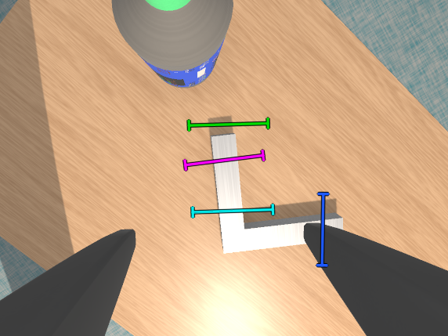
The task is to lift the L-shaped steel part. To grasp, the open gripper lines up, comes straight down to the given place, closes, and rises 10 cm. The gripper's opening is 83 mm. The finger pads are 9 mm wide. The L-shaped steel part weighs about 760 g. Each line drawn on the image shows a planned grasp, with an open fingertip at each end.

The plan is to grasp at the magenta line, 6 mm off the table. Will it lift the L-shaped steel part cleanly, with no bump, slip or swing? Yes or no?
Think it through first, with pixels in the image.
Open fingertips: (185, 165) and (263, 155)
Way in: clear.
The fingers overlap it by 10 mm from their tips.
Width at the pads: 24 mm
Once gripped, the pads press on it head-on.
Weight: about 760 g
Center of mass: (257, 210), 67 mm horizontally from the middle of where it's gripped
That's more twist than the pads can resist.
Answer: No
